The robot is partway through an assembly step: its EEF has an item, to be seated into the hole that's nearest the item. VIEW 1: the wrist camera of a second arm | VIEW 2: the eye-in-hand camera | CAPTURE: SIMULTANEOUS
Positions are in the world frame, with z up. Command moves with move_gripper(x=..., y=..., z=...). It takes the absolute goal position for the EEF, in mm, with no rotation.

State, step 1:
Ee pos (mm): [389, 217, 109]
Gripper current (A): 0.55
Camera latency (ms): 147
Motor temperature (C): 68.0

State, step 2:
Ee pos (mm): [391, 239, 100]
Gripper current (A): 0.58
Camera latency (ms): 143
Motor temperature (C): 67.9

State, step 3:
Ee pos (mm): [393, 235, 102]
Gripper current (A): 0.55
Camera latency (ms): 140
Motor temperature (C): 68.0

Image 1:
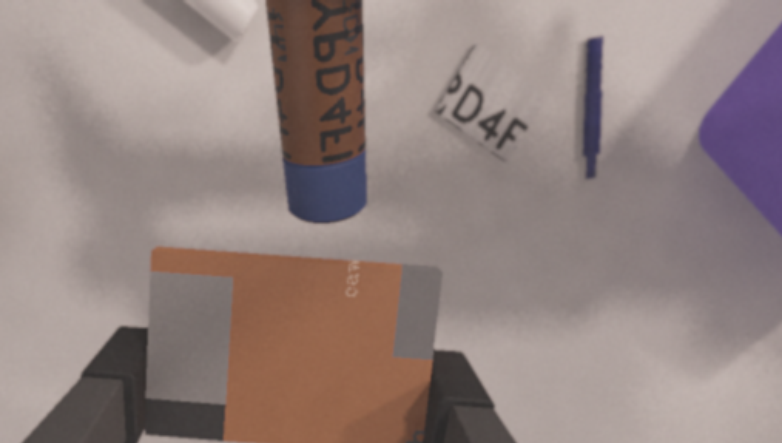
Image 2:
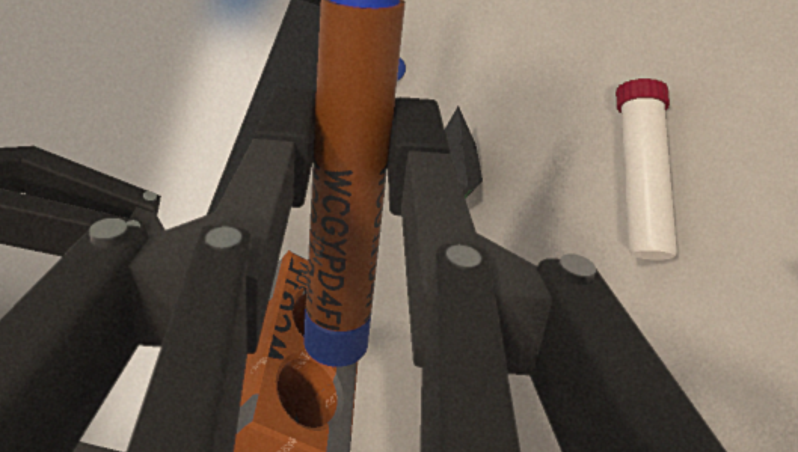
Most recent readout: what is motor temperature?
68.0 C
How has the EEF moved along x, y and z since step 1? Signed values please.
[4, 18, -7]
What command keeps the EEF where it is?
move_gripper(x=393, y=235, z=102)
